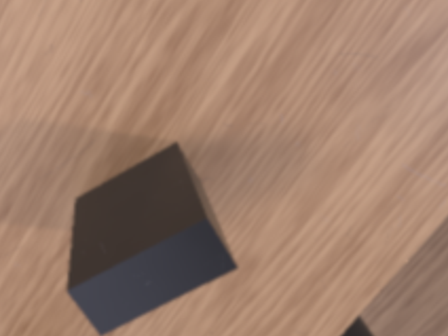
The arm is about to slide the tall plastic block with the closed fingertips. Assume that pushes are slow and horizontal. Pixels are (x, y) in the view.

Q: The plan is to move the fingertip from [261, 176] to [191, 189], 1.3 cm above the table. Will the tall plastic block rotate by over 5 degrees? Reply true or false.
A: false
